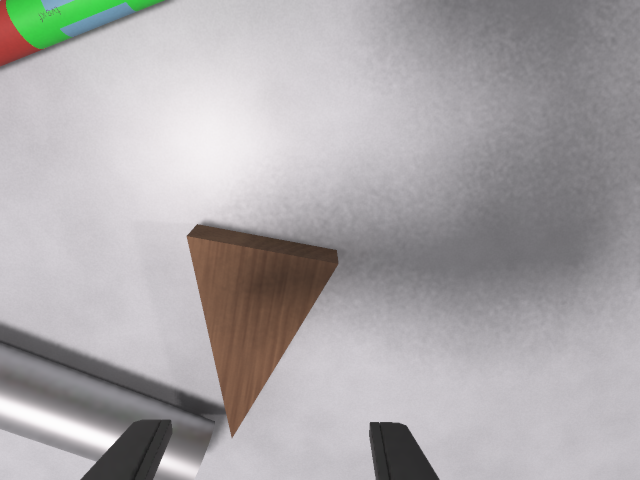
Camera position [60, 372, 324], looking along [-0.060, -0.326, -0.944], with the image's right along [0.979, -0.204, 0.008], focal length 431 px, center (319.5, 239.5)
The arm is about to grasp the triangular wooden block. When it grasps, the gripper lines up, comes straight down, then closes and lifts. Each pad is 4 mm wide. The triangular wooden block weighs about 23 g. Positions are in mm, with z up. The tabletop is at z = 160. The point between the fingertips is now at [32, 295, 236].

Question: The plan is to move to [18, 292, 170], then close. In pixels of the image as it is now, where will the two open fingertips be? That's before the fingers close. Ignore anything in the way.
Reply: [193, 315] and [317, 317]

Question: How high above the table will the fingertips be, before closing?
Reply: 10 mm

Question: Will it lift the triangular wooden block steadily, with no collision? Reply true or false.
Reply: true

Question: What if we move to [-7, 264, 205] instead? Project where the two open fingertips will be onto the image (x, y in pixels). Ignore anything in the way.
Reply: [121, 448] and [263, 450]

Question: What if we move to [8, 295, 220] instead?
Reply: [112, 398] and [283, 400]
